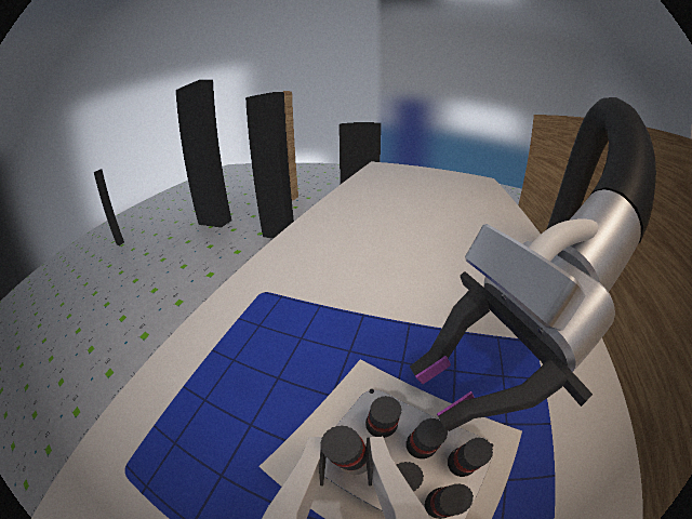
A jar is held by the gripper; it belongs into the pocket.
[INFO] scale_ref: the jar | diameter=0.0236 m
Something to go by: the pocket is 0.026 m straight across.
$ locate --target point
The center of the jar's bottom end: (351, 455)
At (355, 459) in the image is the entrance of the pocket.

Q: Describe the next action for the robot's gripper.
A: Tilt the jar's top 8° right and 4° up in the image, pivoting on its leading end. Move the jar 2.7 mm right. Then guide it straight in.
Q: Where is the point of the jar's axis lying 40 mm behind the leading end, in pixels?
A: (341, 445)
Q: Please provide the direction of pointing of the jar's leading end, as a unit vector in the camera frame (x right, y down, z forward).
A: [0.15, 0.79, 0.59]
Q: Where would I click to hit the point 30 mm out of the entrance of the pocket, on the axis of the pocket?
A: (356, 449)
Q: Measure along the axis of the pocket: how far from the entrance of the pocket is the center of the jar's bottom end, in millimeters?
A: Hard to tell when looking along the axis: about 0 to 19 mm. A side view would settle it.
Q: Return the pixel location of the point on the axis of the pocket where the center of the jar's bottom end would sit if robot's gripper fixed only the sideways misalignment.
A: (355, 455)
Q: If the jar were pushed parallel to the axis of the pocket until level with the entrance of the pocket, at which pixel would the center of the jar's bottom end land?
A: (351, 459)
